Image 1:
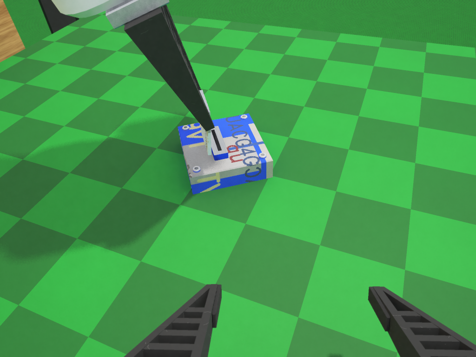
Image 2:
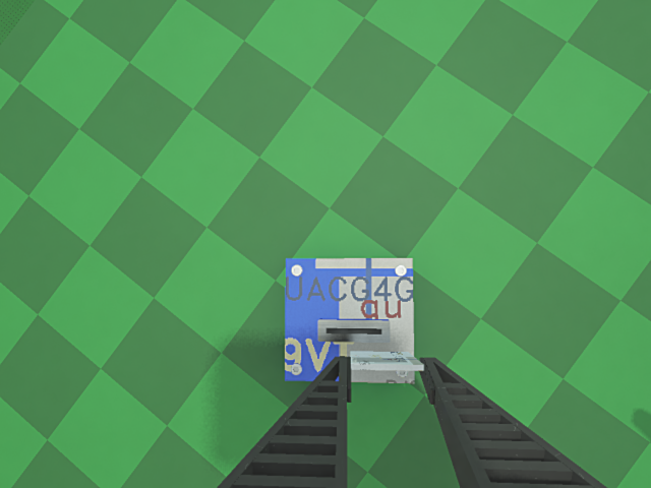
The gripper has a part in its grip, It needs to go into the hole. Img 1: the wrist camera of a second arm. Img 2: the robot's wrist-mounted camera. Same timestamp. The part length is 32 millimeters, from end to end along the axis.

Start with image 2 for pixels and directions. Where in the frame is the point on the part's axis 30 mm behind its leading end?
(386, 366)
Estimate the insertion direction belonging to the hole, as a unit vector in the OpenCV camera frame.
[0.08, 0.07, 0.99]
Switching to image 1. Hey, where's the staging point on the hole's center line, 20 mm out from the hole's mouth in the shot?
(213, 115)
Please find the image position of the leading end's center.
(206, 143)
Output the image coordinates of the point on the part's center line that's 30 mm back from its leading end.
(204, 103)
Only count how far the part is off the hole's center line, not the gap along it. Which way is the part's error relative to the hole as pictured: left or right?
Left
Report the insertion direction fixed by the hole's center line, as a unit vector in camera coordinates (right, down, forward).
[0.05, 0.72, 0.69]
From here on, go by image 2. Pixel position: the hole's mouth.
(353, 331)
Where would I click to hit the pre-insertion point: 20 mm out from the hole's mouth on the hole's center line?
(353, 339)
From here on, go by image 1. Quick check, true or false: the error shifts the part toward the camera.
True
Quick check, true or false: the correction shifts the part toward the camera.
False
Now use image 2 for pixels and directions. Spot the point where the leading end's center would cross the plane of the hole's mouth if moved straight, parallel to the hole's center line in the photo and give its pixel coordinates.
(378, 350)
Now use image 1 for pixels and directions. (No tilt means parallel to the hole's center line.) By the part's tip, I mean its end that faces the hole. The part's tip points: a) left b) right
a
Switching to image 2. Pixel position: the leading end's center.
(379, 354)
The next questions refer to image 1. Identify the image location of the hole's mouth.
(216, 139)
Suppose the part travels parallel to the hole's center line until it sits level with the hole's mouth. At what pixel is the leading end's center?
(207, 151)
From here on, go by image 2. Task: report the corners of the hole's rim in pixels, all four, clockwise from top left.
(326, 327), (381, 328), (381, 334), (325, 333)
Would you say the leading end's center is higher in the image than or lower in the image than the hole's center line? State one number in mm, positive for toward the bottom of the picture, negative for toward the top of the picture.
8.3
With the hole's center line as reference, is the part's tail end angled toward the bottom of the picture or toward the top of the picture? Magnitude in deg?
up, 4.1°
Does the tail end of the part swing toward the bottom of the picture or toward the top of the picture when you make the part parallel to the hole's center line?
down
